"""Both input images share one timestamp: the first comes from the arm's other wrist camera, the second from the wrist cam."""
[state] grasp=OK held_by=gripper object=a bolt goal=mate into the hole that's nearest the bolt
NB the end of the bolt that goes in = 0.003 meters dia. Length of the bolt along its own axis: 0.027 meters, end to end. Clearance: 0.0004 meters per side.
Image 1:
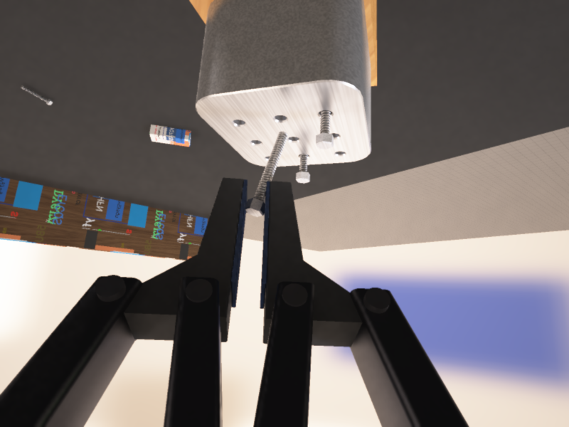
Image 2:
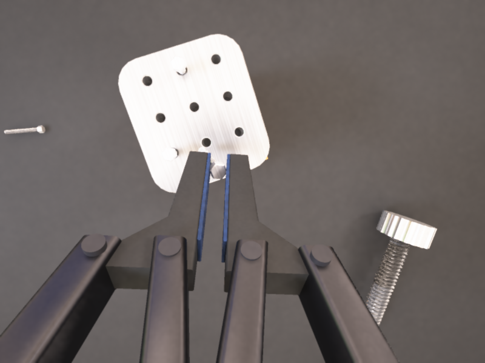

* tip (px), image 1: (283, 134)
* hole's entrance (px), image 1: (280, 118)
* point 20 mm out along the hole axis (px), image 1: (276, 181)
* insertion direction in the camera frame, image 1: [0.06, -0.97, 0.23]
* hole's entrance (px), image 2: (206, 142)
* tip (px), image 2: (202, 150)
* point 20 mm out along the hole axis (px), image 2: (203, 143)
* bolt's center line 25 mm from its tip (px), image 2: (217, 170)
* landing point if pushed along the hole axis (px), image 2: (203, 150)
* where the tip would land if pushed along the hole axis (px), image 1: (284, 114)

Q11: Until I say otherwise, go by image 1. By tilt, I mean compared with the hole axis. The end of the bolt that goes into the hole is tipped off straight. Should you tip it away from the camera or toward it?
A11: toward

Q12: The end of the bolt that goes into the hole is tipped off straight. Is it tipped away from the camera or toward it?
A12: away

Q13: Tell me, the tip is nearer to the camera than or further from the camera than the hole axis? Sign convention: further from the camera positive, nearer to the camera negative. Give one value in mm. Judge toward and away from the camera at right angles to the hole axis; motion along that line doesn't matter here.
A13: -3.0

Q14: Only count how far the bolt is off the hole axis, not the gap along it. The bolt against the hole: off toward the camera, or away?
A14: toward the camera

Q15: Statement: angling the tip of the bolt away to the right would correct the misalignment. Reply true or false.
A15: false

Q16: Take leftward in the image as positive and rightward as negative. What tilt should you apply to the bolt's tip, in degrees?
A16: 14°

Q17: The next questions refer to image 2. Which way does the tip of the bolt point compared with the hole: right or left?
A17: Left
